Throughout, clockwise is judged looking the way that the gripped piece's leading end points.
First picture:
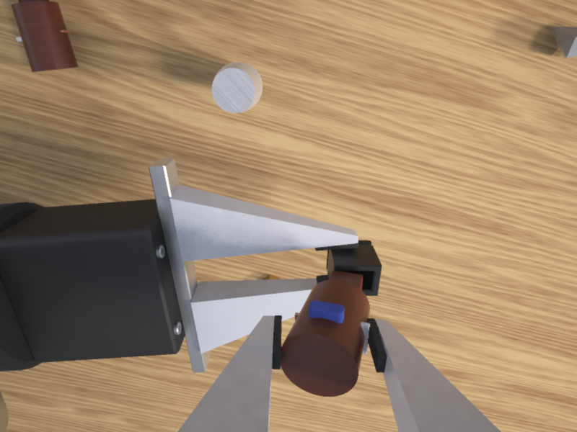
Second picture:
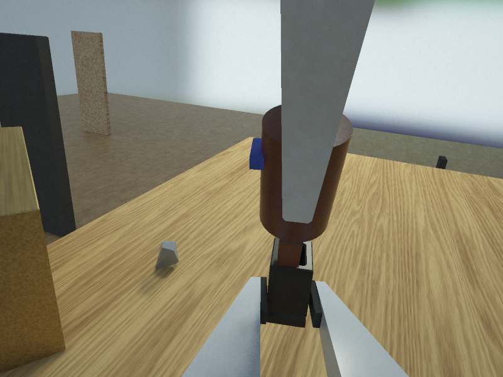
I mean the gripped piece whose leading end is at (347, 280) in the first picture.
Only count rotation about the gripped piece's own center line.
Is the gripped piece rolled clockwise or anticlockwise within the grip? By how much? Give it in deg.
anticlockwise, 3°
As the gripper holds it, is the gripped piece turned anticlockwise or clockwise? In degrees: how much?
anticlockwise, 3°
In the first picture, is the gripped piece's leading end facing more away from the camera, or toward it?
away
